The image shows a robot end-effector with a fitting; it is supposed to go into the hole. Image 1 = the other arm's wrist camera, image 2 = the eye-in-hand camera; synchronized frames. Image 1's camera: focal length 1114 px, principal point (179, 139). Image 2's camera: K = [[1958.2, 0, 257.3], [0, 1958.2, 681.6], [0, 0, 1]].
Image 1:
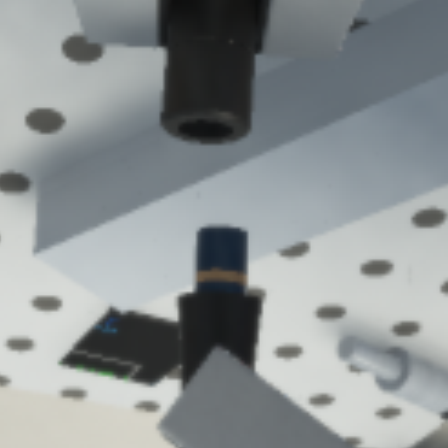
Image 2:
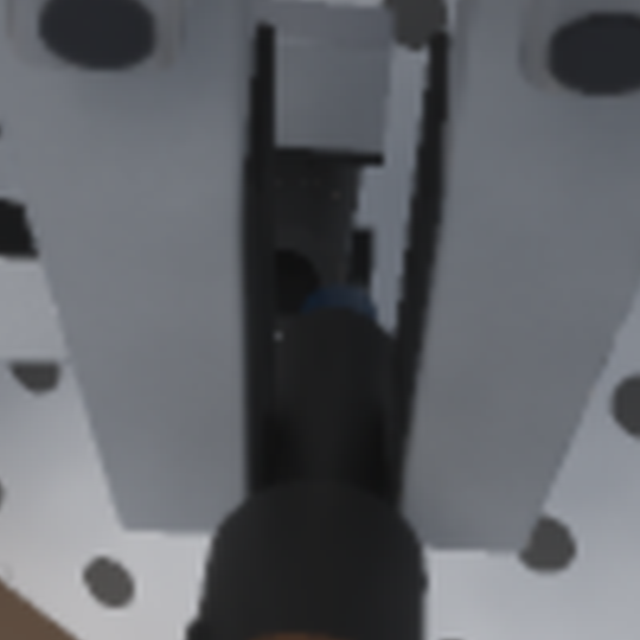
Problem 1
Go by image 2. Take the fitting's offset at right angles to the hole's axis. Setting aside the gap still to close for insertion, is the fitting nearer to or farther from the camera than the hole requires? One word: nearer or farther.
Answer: nearer
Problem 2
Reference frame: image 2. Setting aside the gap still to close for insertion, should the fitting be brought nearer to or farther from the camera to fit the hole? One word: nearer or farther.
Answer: farther
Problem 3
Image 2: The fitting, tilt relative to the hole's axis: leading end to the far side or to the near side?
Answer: Far side
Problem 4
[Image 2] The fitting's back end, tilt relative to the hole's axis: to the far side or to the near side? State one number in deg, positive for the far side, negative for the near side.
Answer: -2
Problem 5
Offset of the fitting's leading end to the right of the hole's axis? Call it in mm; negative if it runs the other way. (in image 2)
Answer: 5
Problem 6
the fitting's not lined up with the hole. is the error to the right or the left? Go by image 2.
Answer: to the right
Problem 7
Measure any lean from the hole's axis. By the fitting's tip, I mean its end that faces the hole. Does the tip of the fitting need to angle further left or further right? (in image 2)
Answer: Further right
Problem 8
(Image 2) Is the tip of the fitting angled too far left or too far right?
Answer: Too far left
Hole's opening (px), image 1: (205, 129)
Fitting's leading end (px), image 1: (222, 231)
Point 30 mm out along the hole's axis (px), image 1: (186, 415)
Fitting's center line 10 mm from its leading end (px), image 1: (219, 323)
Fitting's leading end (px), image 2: (339, 318)
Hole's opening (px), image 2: (282, 283)
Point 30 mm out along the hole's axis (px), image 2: (238, 490)
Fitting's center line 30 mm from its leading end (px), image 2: (319, 541)
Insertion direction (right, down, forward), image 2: [0.11, -0.62, 0.78]
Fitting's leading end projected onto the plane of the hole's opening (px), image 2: (349, 258)
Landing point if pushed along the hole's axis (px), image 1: (227, 147)
